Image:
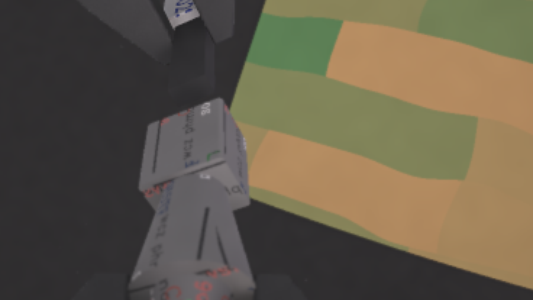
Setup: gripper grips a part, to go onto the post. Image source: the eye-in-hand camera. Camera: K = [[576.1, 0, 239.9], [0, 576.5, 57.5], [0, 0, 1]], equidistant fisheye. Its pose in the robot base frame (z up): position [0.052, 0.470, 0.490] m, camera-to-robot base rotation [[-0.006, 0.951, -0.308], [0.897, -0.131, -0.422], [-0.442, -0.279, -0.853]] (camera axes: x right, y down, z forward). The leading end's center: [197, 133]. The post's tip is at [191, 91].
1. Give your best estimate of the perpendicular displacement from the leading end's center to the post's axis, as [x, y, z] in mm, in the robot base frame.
[-2.6, -0.3, 3.3]
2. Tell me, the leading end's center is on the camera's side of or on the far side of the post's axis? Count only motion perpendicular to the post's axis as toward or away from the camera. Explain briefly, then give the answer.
Leading end at [197, 133], post at [191, 91]
Gap along the axis ≈ 15.8 mm
Pushed straight on, it lands at [197, 102]
Its miss has a component of 10.7 px away from the camera
Scale that way ≈ 2.93 px/mm
Offset = 10.7 / 2.93 = 3.7 mm
Final answer: Far side
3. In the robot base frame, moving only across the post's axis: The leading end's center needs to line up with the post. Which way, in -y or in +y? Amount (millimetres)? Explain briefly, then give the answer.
Move right ≈ -2.0 mm, along [0.01, 0.86, -0.52]
Move away from the camera ≈ -3.7 mm, along [0.70, -0.37, -0.61]
y: -2.0 × 0.86 + -3.7 × -0.37 = -0.4 mm
Final answer: -y, 0.4 mm
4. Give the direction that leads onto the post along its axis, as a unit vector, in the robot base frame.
[-0.72, -0.36, -0.60]
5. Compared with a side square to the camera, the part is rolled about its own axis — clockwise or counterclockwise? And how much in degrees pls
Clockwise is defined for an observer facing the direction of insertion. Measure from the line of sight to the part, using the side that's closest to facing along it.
Counterclockwise, 28 deg
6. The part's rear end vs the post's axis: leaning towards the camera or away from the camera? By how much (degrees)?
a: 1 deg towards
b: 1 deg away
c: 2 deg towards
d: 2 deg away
d
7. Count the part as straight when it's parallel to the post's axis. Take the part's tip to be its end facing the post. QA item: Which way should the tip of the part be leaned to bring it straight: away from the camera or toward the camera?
The tip should be leaned 2° away from the camera.
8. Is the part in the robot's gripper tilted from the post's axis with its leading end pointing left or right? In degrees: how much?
Right, 1 deg
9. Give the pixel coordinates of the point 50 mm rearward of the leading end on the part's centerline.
[191, 283]
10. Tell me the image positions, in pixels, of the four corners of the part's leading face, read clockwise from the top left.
[146, 124], [221, 96], [247, 142], [175, 167]
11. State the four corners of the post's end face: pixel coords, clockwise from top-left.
[167, 89], [205, 74], [215, 92], [178, 107]
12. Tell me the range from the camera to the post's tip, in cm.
16.6 cm
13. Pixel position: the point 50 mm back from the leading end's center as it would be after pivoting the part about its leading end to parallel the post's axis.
[195, 277]
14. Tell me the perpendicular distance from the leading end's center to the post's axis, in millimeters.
4.2 mm
